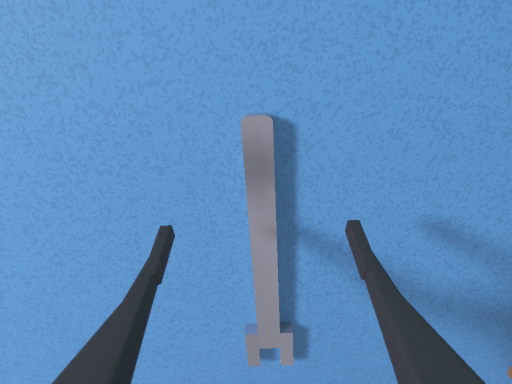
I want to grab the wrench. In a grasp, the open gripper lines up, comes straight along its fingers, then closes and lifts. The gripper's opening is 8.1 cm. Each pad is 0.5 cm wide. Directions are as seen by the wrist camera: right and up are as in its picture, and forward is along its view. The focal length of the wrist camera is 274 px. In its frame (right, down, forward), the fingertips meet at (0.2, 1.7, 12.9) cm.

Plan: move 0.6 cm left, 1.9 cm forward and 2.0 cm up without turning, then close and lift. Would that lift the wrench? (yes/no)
no

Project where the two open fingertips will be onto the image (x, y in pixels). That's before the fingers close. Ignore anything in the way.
(172, 188) and (322, 184)
